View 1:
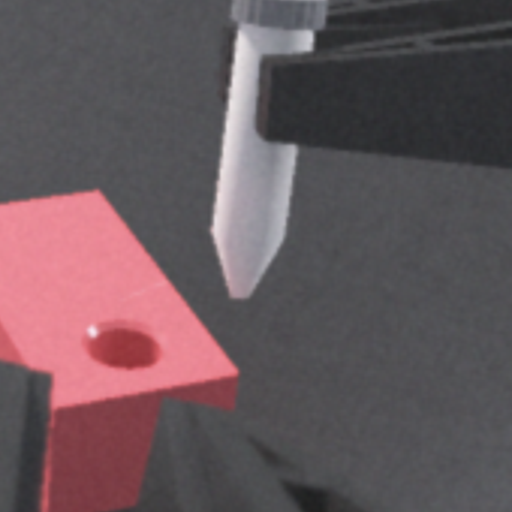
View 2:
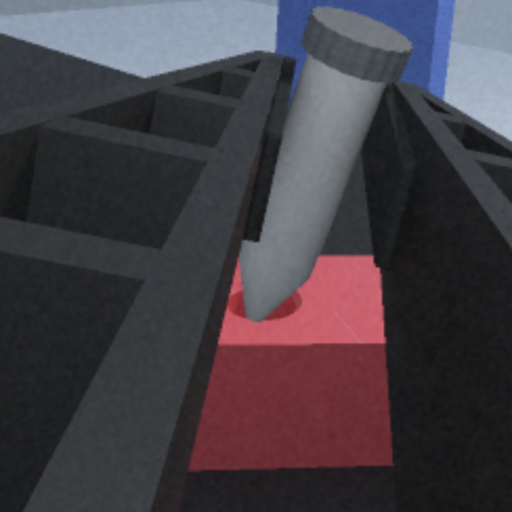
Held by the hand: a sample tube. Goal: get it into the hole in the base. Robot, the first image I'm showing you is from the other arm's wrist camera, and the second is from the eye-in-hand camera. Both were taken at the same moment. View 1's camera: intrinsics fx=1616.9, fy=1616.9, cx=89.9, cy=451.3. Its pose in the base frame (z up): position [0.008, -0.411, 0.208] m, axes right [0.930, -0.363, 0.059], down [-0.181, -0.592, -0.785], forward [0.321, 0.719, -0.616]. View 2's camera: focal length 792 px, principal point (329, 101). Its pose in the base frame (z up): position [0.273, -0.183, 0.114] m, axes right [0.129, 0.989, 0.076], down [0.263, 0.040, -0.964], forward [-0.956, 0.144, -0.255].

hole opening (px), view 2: (261, 299)
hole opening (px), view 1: (125, 344)
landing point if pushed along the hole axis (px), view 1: (234, 334)
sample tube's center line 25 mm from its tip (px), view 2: (297, 202)
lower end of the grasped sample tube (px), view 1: (239, 296)
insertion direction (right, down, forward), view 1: [-0.06, 0.79, 0.62]
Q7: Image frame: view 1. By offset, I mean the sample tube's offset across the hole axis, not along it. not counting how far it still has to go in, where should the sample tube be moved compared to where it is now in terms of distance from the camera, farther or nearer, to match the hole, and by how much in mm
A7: nearer, 7.8 mm
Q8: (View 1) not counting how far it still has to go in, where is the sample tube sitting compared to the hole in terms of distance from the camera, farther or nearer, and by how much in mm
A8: farther, 7.8 mm
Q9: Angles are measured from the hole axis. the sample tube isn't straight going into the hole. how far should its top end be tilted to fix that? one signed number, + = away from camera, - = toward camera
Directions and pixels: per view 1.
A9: -16.1°
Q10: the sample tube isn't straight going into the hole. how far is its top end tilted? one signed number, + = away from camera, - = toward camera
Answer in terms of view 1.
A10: +16.1°
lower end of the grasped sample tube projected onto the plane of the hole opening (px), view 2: (252, 359)
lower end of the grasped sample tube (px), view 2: (254, 316)
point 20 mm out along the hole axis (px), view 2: (266, 212)
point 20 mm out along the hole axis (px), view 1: (133, 256)
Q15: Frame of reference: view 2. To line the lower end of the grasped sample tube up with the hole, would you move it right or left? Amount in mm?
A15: 1.2 mm right
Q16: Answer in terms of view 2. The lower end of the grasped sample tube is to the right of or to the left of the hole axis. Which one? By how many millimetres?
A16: 1.2 mm left
